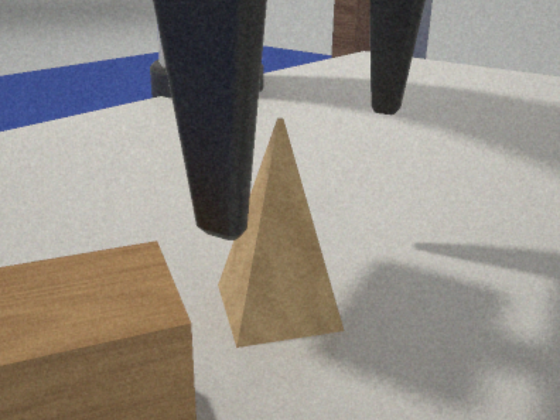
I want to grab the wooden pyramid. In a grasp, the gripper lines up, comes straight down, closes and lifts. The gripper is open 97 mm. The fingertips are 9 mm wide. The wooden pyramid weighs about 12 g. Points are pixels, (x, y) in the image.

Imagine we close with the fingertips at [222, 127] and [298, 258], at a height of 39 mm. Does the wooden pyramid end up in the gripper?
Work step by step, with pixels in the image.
Way in: clear.
The fingers overlap it by 17 mm from their tips.
Width at the pads: 11 mm
Once gripped, the pads press on it about 15° from head-on.
Weight: about 12 g
Center of mass: [277, 262], 4 mm horizontally from the middle of where it's gripped
The pads can hold that.
Answer: Yes.
